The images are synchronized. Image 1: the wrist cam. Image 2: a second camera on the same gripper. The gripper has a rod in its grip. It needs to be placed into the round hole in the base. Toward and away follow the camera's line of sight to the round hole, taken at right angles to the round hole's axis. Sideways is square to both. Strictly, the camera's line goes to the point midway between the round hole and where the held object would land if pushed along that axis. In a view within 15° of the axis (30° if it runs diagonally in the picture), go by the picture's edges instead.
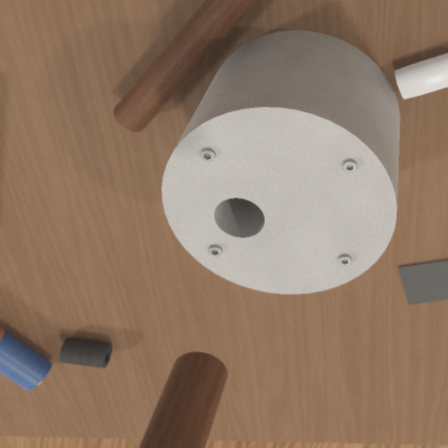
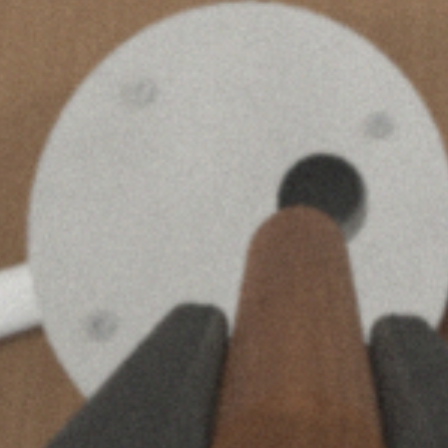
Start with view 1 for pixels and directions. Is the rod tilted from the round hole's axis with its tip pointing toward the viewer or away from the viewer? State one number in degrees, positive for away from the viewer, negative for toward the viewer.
5
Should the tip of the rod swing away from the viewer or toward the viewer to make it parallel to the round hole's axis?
Toward
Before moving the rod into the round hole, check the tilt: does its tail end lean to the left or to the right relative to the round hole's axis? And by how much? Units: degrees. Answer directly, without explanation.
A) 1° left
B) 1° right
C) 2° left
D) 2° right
C
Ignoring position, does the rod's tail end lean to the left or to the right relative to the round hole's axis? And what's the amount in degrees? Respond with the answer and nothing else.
2° left
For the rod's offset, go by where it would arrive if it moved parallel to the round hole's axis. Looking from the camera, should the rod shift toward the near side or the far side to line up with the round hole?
Far side
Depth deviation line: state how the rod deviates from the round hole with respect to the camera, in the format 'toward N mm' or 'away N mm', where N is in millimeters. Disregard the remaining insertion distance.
toward 4.0 mm
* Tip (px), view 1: (200, 372)
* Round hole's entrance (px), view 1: (239, 218)
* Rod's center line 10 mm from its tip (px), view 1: (187, 408)
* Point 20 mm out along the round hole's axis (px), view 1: (223, 264)
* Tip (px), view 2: (297, 261)
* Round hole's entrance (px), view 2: (322, 201)
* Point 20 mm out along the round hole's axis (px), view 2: (326, 212)
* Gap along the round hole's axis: 57.6 mm
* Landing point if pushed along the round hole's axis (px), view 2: (294, 218)
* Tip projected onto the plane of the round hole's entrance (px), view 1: (252, 211)
